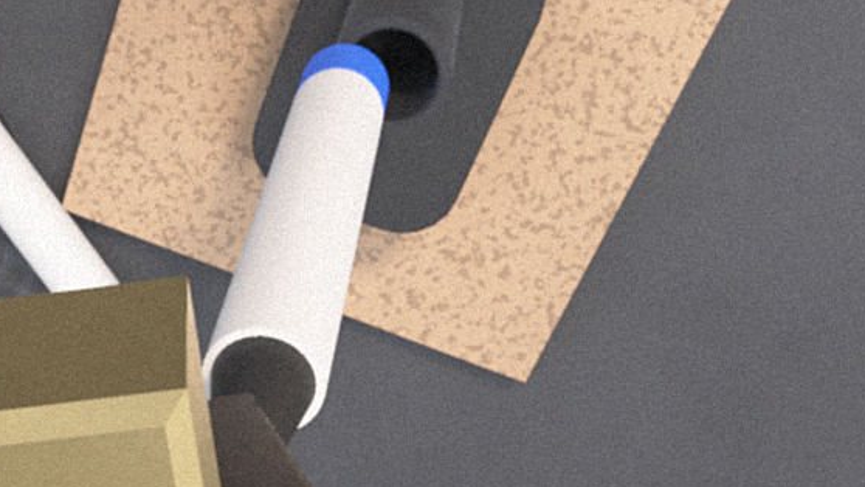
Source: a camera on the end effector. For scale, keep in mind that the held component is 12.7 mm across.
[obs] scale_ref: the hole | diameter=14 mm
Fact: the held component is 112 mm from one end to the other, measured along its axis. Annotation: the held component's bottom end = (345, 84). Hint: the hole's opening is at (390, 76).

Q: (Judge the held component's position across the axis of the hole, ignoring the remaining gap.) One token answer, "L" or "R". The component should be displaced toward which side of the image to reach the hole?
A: R
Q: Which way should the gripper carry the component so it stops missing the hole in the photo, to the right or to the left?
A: It should carry it to the right.
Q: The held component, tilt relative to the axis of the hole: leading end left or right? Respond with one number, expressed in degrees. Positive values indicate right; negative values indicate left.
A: 0
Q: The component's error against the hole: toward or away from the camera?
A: Away
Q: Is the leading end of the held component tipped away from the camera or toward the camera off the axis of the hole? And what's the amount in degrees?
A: 0 deg
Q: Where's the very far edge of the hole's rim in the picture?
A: (378, 120)
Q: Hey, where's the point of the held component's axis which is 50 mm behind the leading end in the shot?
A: (304, 233)
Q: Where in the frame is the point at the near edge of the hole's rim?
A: (402, 31)
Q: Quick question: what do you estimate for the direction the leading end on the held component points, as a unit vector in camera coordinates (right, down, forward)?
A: [0.17, -0.55, 0.82]
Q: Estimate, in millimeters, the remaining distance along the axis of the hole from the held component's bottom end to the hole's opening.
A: 2.1 mm
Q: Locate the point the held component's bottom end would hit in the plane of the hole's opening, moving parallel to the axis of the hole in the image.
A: (347, 79)
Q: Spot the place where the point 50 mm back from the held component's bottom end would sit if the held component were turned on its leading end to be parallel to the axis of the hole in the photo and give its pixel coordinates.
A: (300, 233)
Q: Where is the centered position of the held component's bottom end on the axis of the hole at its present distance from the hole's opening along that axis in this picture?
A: (389, 81)
